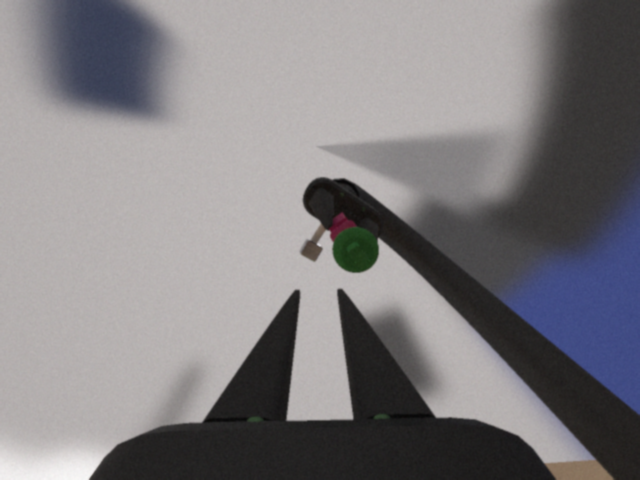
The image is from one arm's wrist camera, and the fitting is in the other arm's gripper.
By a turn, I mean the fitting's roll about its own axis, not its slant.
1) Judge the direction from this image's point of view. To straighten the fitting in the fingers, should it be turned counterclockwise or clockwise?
Counterclockwise
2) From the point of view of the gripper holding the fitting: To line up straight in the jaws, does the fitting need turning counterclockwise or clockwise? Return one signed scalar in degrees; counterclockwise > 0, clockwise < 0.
-21.7
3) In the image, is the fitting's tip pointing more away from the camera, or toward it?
Toward
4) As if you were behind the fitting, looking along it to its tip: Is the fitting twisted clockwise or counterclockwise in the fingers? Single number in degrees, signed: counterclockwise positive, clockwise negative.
21.7
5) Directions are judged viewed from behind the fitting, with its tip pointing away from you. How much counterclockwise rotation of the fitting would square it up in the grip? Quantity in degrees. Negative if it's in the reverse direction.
-21.7
